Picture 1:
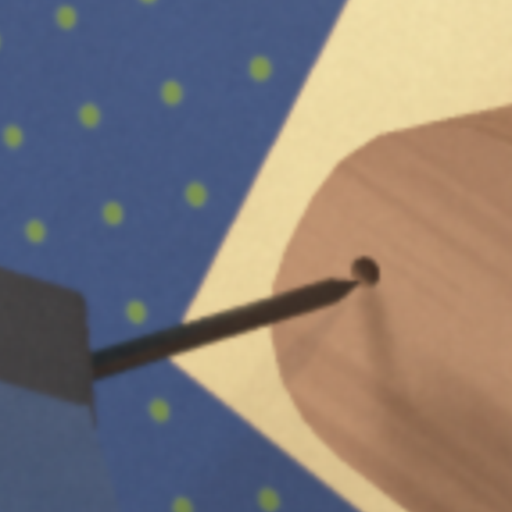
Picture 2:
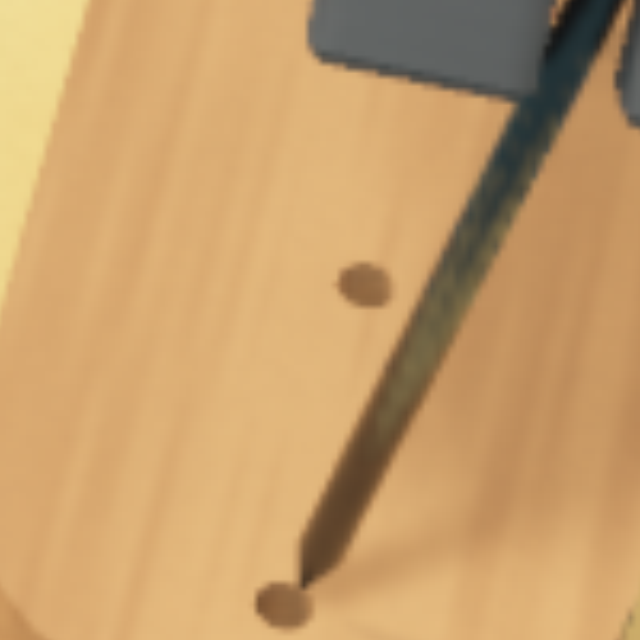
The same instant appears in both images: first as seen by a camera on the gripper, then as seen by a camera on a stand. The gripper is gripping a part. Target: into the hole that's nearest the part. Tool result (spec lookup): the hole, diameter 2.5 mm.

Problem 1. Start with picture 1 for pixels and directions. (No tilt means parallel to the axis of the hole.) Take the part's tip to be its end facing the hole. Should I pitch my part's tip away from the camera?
Yes.
